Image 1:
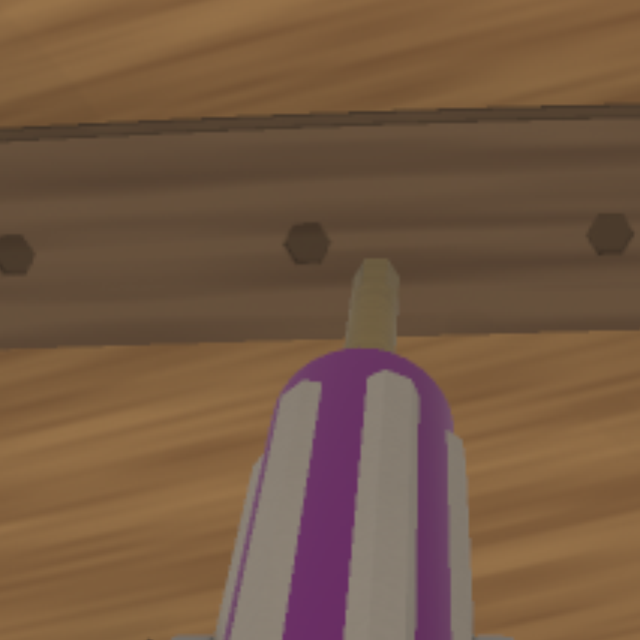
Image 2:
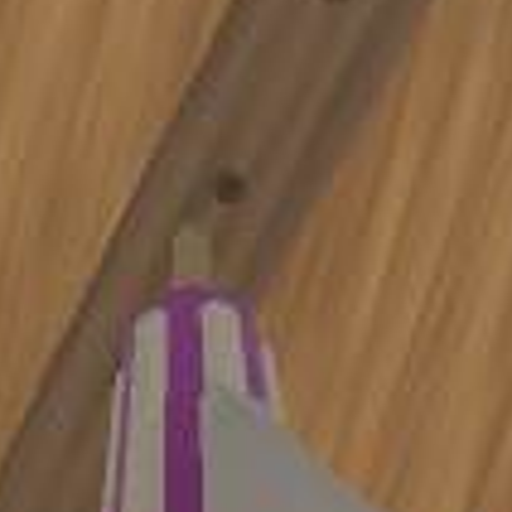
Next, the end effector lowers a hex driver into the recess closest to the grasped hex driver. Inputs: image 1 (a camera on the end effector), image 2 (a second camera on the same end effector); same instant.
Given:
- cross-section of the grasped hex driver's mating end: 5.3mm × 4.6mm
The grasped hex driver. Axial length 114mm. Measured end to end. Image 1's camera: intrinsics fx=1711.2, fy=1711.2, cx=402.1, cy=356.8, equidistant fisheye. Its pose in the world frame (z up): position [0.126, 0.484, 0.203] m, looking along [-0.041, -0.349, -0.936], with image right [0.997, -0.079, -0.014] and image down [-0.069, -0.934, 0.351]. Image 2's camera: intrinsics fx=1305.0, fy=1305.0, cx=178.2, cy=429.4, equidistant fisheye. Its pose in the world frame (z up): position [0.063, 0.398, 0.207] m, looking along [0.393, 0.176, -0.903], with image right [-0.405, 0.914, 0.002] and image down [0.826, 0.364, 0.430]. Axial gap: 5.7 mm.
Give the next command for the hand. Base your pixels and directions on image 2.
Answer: Shift the hex driver 6.4 mm right and 5.8 mm closer to the camera. Then push it straight in.
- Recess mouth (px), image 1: (307,244)
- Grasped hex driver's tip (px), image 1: (376,276)
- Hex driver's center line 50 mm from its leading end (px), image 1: (360,449)
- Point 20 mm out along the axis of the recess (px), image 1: (294,298)
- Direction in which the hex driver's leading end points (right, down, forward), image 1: [0.01, -0.35, 0.94]
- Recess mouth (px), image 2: (227,188)
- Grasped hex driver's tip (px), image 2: (190,237)
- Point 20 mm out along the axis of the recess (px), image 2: (232,224)
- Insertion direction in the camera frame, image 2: [0.00, -0.43, 0.90]
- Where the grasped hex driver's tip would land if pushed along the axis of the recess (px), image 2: (190,227)
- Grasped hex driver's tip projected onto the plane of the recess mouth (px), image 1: (378,261)
